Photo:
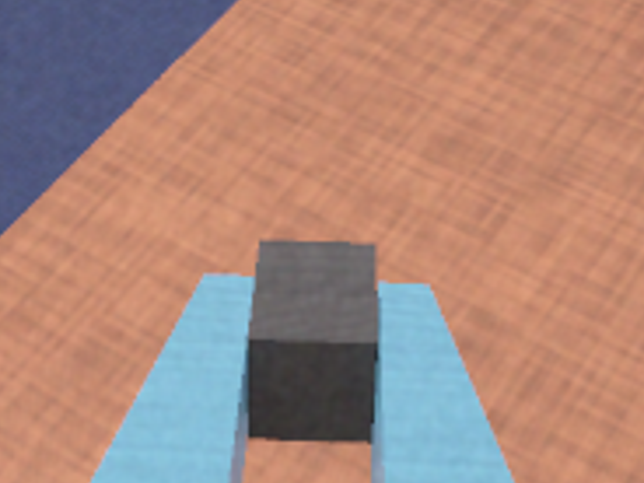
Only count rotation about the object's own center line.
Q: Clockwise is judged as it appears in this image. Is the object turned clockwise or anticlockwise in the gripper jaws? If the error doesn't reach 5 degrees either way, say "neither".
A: neither
